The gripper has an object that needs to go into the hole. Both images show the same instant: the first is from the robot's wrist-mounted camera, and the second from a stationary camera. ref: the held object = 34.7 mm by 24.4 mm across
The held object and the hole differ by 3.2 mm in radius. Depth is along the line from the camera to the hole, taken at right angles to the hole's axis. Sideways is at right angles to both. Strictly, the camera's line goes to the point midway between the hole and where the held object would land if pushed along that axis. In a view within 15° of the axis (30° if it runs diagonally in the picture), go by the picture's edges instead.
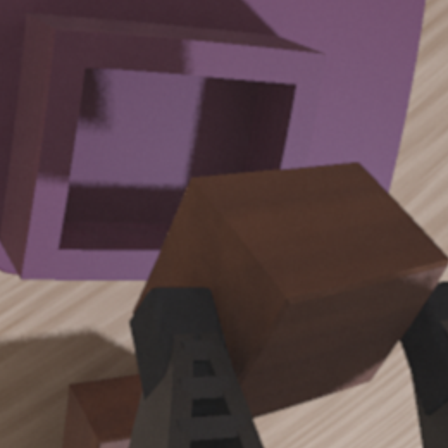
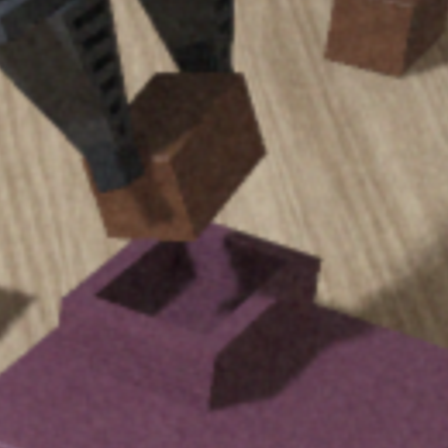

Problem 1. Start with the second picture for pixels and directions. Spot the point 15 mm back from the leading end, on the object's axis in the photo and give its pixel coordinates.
[171, 144]

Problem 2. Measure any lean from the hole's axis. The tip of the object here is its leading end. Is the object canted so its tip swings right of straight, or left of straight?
Right

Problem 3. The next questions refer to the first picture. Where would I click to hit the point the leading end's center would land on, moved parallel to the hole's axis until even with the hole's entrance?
[188, 182]

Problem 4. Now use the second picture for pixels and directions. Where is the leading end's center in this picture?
[188, 197]

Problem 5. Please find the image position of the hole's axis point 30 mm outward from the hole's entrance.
[205, 167]

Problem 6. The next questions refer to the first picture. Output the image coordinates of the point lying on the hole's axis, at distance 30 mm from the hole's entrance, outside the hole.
[271, 237]

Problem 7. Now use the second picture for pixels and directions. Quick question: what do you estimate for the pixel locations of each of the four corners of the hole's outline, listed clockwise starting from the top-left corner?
[93, 296], [179, 224], [290, 261], [205, 336]

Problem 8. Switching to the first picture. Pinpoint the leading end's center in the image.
[249, 234]

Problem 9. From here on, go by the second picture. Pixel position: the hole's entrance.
[192, 278]

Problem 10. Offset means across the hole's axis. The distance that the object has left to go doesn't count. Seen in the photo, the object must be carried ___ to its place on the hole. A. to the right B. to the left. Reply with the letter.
A

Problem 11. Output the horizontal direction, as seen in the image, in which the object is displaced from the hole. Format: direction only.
left

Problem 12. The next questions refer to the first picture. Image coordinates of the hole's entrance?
[183, 166]

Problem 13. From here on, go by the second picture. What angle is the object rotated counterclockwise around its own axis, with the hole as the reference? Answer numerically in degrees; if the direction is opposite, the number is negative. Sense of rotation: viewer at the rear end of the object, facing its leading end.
0

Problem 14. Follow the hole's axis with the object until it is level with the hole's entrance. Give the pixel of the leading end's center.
[178, 277]

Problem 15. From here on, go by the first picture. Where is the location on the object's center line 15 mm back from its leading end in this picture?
[304, 305]
